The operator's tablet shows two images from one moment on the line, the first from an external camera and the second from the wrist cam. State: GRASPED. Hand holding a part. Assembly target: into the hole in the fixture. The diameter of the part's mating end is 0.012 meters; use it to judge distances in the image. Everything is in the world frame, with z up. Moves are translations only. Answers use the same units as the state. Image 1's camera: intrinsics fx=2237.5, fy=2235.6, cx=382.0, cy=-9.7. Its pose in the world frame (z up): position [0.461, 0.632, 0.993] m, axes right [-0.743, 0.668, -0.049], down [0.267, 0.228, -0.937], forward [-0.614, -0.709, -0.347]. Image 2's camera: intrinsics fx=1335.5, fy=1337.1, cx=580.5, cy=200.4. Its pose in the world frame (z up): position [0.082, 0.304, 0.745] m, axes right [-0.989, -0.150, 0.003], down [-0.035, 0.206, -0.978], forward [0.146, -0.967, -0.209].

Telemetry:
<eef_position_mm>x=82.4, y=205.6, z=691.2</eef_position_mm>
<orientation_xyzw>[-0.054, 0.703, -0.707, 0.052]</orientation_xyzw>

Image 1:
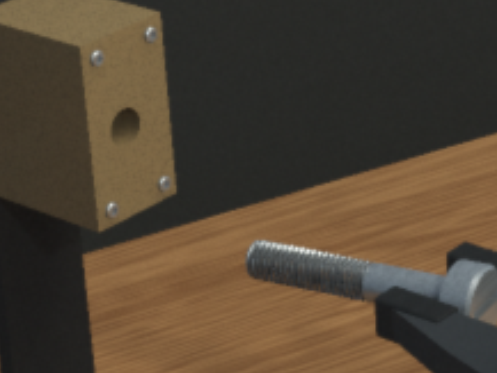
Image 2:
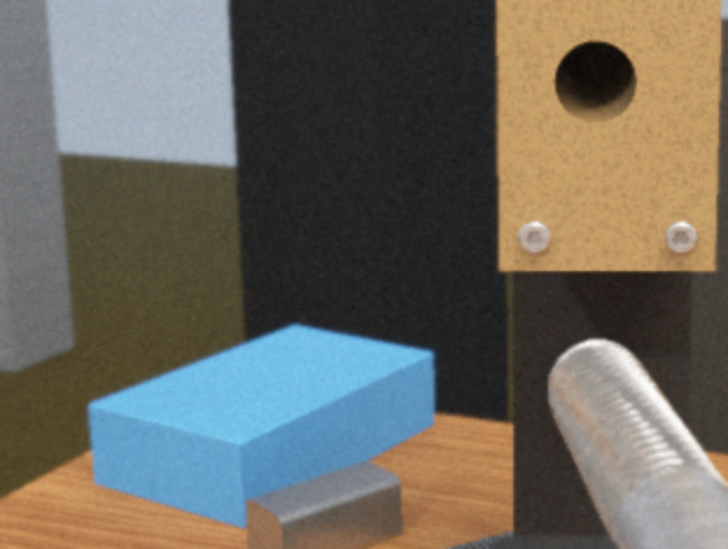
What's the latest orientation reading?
[-0.054, 0.703, -0.707, 0.052]
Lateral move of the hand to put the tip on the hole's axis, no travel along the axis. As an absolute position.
x=82.0, y=205.5, z=721.1
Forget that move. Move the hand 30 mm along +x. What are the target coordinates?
x=112.4, y=205.6, z=691.2
